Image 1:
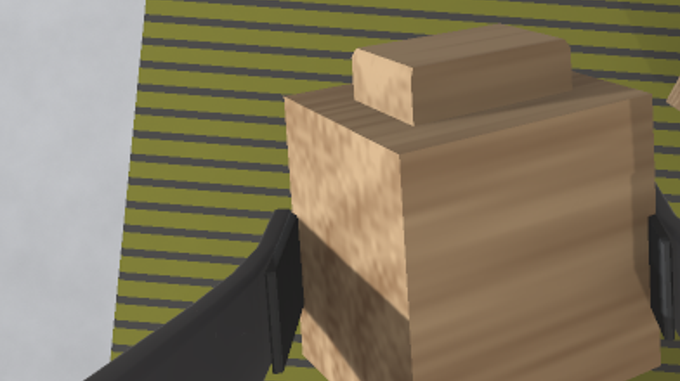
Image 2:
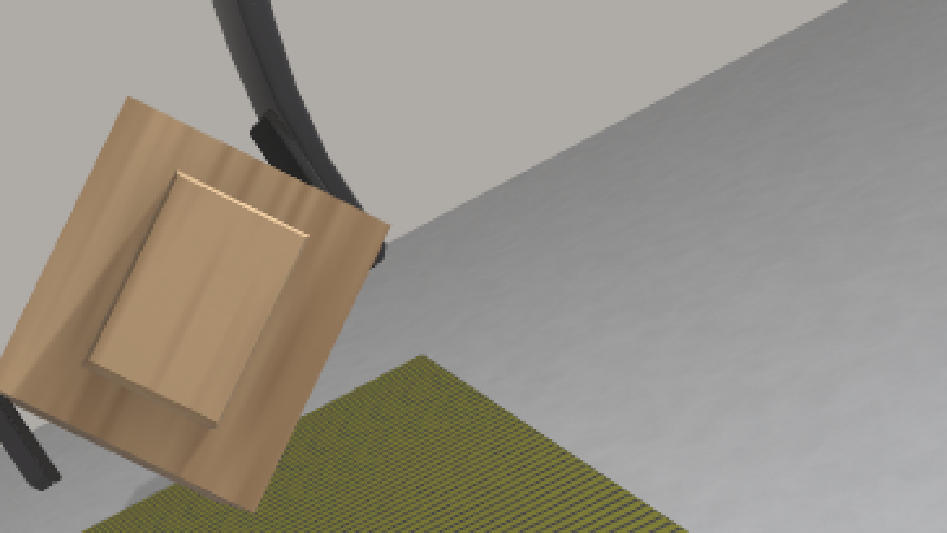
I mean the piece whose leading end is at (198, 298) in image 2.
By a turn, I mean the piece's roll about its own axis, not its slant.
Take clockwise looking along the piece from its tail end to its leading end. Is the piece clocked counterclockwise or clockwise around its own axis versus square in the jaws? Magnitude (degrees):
30 deg clockwise

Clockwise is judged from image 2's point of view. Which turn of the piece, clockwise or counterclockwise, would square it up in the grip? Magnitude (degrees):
30 deg clockwise

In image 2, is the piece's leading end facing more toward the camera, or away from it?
Toward

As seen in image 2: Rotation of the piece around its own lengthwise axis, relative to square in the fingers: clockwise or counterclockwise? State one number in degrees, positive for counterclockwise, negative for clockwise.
30
